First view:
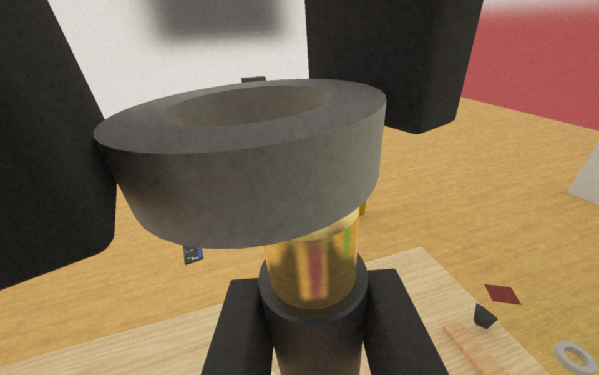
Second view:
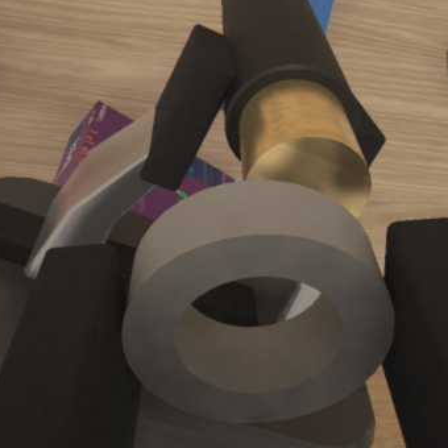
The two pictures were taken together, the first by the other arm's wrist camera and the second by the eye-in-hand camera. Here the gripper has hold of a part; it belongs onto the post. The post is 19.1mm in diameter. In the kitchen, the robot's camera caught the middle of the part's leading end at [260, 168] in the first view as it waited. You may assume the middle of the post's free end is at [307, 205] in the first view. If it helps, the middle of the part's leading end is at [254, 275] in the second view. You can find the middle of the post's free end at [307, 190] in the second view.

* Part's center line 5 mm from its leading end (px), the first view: [254, 133]
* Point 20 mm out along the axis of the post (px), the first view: [298, 93]
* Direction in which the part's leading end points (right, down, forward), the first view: [0.07, 0.85, 0.51]
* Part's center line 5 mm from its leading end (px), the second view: [256, 308]
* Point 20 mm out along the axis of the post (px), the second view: [334, 304]
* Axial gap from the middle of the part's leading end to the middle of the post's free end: 12.0 mm
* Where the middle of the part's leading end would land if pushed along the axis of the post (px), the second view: [249, 212]
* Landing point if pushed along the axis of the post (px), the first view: [272, 234]
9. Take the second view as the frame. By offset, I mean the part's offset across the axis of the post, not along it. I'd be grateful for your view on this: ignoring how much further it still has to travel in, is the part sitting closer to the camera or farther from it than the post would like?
farther
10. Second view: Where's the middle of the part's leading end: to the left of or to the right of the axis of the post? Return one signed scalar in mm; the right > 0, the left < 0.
-9.2
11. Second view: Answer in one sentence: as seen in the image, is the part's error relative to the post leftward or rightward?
Its error is leftward.
